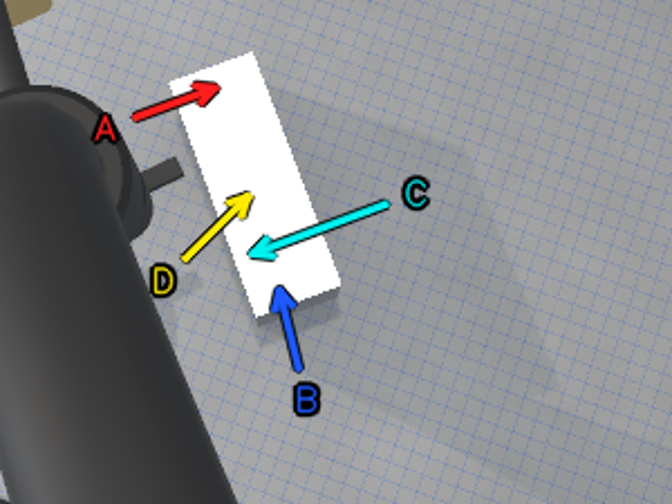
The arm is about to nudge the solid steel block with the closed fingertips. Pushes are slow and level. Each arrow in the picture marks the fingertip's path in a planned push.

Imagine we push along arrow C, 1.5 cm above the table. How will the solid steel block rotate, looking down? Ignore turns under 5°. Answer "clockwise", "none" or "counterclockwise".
clockwise
